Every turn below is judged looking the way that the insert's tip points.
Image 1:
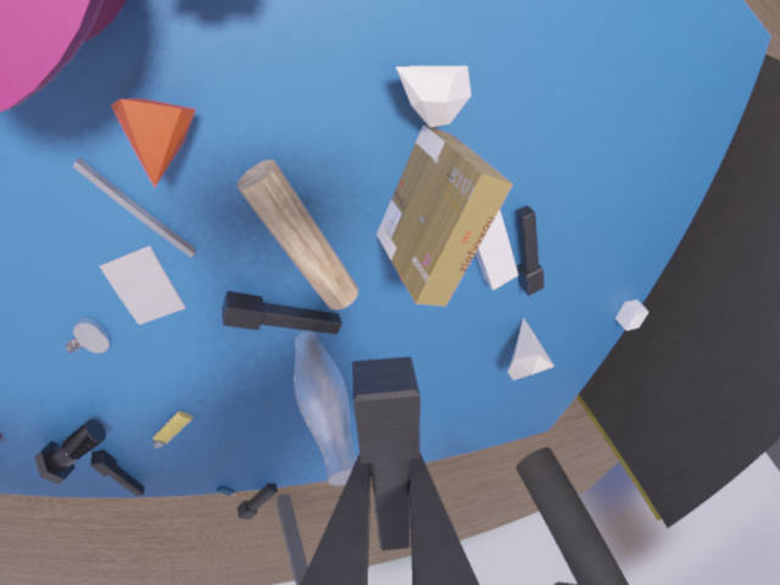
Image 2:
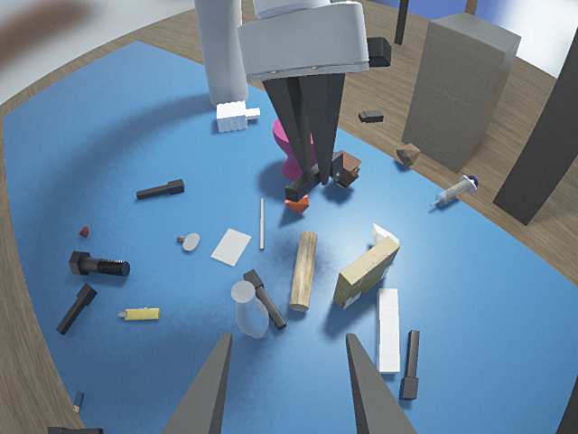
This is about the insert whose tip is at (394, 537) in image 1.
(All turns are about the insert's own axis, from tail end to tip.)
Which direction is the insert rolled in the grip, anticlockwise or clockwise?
anticlockwise
